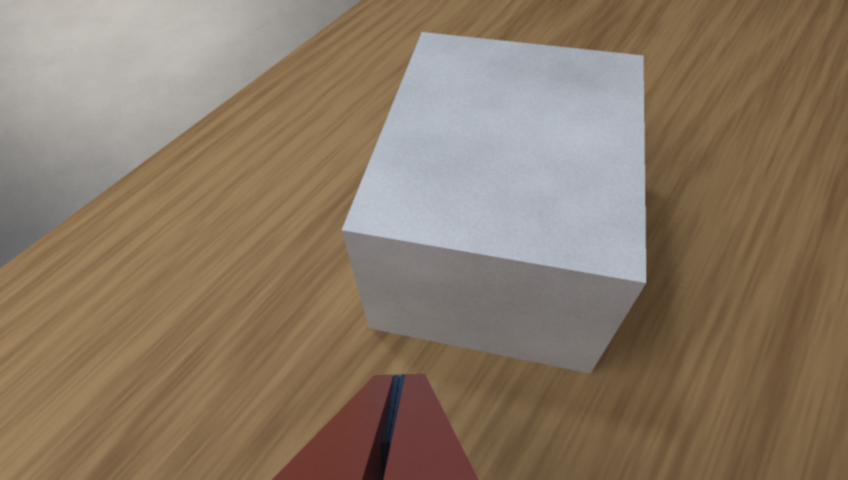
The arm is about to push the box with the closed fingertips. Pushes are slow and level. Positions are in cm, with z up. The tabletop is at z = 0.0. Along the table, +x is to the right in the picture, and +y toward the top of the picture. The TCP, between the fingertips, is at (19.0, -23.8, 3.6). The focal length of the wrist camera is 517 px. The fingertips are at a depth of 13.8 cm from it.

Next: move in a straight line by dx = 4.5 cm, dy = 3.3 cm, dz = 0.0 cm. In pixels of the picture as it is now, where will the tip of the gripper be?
(551, 280)

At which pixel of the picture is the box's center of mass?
(502, 195)

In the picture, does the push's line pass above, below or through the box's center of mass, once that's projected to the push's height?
Below it

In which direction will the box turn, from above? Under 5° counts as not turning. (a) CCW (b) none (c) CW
a
